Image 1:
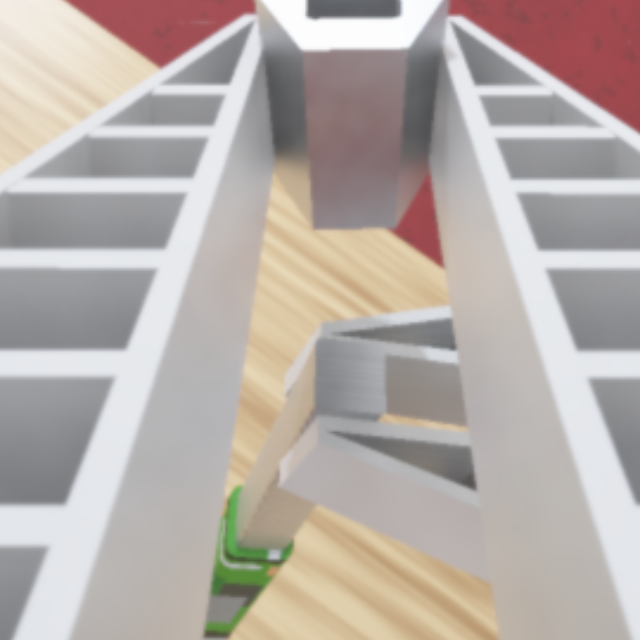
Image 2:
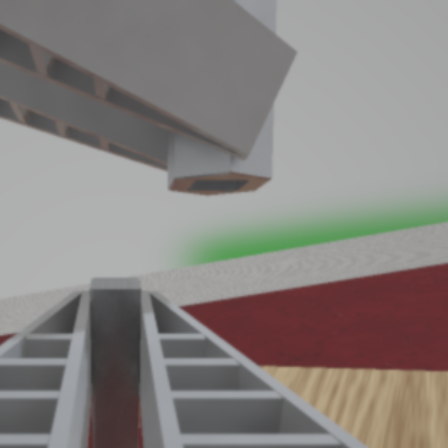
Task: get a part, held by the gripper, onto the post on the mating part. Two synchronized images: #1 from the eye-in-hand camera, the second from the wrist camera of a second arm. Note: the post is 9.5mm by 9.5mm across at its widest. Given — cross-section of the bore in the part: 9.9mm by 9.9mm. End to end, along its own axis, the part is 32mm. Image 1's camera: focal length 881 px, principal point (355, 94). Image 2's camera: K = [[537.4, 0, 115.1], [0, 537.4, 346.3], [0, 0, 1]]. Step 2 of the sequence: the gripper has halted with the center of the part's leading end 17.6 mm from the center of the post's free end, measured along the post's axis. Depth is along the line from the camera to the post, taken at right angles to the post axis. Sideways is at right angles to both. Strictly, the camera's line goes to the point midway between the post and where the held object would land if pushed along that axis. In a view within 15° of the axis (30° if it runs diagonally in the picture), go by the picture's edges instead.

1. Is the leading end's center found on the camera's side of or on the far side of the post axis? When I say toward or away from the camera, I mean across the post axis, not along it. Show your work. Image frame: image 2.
Image 2: leading end at (217, 185), post at (115, 283)
Image 1: leading end at (352, 173), post at (350, 375)
Let g be the gap along the axis, d the offset away from image 2's camera, and s the offset to the right in image 2
s ≈ 18.7 mm
In image 2 it looks 18.2 mm out along the axis: 0.98 g + 0.22 d - 0.02 s = 18.2
In image 1 it looks -13.2 mm across the axis (right is positive): -0.91 d - 0.4 s = -13.2
Solving: g = 17.5 mm, d = 6.3 mm
Final answer: far side
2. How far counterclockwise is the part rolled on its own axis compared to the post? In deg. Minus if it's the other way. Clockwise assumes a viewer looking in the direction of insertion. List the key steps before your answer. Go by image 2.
Across its leading end, its midline runs from (171, 185) to (263, 186)
Matched to the post, that would run from (170, 185) to (263, 185)
So it's rolled about 2° counterclockwise
Final answer: +2
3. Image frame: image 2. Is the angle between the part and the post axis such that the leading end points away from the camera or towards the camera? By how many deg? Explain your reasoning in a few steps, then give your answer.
If it were straight, the part would be seen about 87° from end-on
It's seen about 101° from end-on
Its rear end leans 101 - 87 = 14° away from the camera, so its leading end points towards the camera
Final answer: towards, 14 degrees
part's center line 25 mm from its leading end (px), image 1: (352, 35)
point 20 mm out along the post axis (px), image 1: (394, 302)
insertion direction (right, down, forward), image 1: [-0.25, 0.64, 0.72]
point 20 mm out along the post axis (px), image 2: (115, 173)
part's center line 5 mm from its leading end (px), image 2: (217, 158)
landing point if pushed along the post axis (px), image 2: (211, 278)
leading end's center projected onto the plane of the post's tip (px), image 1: (321, 244)
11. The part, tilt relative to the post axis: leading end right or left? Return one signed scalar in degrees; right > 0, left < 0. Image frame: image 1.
+13
